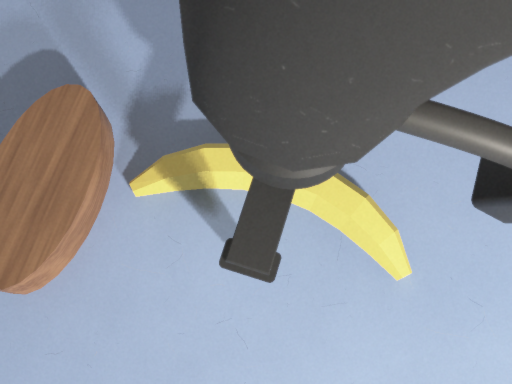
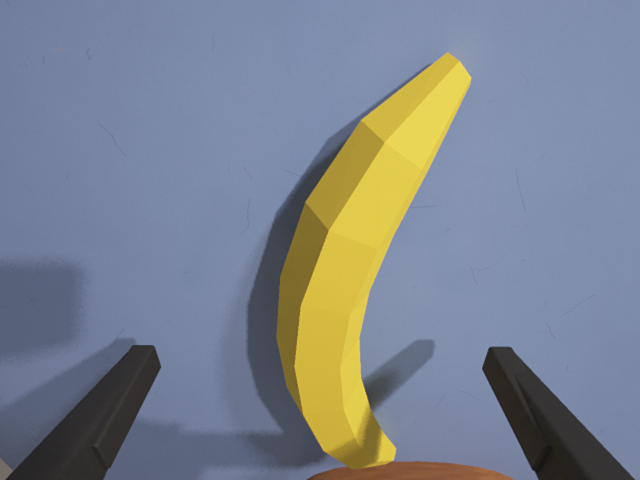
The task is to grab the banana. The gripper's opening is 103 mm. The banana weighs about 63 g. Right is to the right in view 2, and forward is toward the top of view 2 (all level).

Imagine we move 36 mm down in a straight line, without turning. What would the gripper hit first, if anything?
The table
